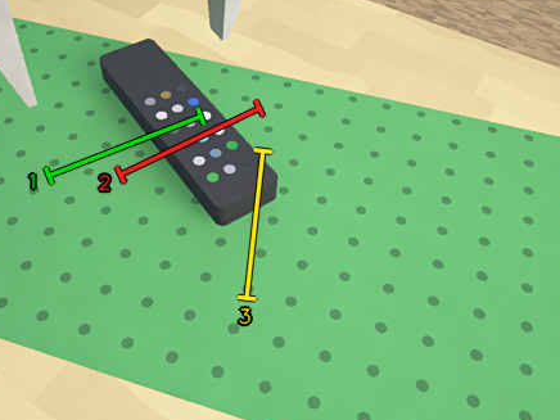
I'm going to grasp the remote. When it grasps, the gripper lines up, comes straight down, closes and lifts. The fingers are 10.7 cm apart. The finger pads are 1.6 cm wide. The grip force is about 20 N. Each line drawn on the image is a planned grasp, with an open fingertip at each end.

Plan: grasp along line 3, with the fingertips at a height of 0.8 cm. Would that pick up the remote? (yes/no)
no
